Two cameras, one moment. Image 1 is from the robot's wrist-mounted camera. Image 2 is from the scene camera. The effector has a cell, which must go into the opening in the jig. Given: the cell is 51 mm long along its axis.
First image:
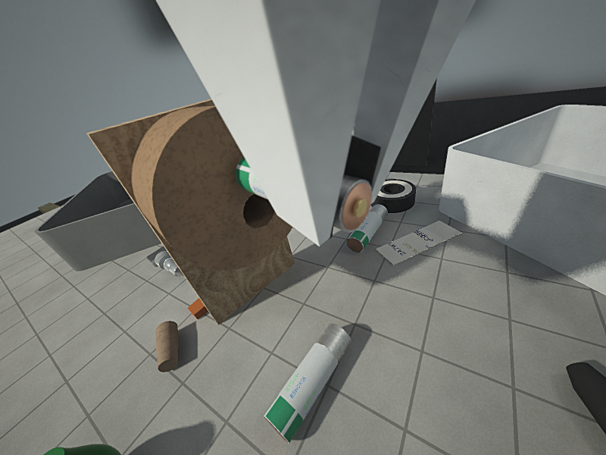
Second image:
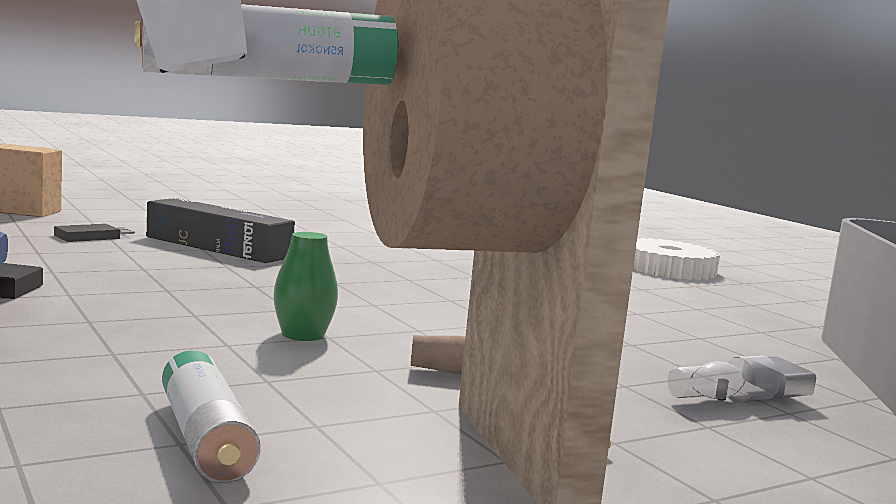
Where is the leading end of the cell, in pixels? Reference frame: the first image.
x=251, y=172
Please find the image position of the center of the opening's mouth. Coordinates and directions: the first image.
x=260, y=210
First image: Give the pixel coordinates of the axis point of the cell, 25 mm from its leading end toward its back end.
x=293, y=186
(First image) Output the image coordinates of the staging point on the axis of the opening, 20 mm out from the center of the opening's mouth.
x=289, y=223
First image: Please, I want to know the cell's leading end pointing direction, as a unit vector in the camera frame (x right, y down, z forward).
[-0.70, -0.33, 0.64]
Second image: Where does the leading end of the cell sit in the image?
x=390, y=50
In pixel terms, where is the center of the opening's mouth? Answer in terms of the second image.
x=397, y=139
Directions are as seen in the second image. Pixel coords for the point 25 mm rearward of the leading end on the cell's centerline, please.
x=271, y=43
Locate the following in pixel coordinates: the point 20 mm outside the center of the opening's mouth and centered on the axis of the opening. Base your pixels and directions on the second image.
x=305, y=133
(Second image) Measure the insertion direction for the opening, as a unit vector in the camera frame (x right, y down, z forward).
[0.95, 0.03, 0.30]
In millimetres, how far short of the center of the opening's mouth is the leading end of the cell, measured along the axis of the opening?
3.1 mm
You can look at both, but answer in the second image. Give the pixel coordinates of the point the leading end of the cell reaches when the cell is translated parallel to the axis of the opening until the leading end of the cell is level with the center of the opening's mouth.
x=404, y=52
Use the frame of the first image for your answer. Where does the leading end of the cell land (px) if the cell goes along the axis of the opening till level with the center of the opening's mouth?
x=247, y=171
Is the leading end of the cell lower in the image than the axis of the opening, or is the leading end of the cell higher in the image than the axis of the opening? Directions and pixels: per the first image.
higher
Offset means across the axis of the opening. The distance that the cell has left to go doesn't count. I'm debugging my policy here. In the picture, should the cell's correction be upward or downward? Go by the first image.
Downward
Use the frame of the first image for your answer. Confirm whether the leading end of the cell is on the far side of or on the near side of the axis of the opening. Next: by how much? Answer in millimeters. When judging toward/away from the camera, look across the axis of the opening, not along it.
12.9 mm to the near side
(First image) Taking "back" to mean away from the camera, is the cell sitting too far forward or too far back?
too far forward
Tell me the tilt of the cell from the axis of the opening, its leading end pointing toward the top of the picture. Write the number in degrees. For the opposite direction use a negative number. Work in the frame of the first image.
0.7
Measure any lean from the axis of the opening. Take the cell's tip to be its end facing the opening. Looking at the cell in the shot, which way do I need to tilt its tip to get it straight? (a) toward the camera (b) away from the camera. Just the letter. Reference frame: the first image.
b
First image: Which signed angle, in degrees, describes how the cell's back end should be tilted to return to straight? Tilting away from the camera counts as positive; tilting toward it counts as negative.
-1.9°
